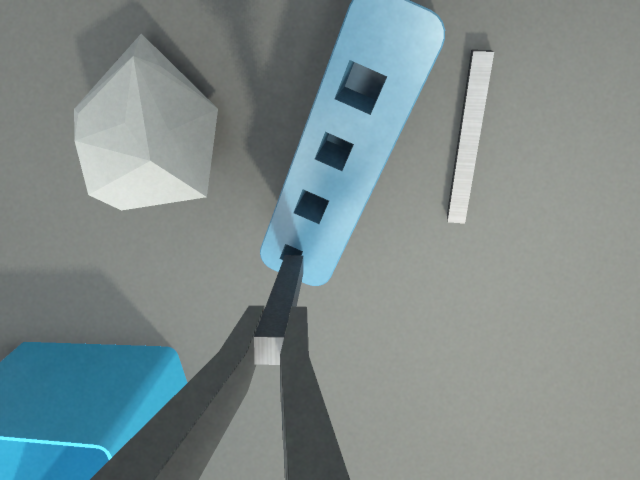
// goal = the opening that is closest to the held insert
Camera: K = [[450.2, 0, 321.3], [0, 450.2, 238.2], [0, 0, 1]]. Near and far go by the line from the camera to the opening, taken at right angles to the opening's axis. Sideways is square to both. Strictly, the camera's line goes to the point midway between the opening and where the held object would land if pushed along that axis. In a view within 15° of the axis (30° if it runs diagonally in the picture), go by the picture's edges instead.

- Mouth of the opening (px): (291, 255)
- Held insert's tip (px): (294, 264)
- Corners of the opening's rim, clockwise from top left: (285, 243), (303, 251), (296, 266), (279, 258)
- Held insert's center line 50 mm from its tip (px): (279, 314)
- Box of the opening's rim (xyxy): [279, 243, 303, 266]
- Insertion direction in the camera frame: [0.18, -0.46, 0.87]
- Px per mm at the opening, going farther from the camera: 2.0
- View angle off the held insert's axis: 18°
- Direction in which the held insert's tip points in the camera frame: [0.03, -0.25, 0.97]
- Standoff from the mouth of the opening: 3.8 mm
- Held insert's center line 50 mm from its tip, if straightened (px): (256, 346)
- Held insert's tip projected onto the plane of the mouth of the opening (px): (296, 259)
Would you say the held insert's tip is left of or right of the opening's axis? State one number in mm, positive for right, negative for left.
2.7
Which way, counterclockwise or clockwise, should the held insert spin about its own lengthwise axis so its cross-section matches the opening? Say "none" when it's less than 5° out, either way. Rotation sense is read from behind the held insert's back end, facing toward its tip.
Clockwise
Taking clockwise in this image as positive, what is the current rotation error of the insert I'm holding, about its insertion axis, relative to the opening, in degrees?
-22°
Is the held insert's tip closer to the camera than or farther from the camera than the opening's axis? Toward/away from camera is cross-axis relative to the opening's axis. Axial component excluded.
Farther
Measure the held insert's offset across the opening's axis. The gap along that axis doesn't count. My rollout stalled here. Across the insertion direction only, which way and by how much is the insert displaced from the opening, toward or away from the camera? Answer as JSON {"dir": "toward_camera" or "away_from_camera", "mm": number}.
{"dir": "away_from_camera", "mm": 0.9}
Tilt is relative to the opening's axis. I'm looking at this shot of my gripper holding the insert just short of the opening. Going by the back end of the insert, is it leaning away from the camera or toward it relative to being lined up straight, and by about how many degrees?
Toward the camera, 16°
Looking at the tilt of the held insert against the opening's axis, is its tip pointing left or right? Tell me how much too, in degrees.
Left, 3°
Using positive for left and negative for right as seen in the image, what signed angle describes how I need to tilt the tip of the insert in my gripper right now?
-3°
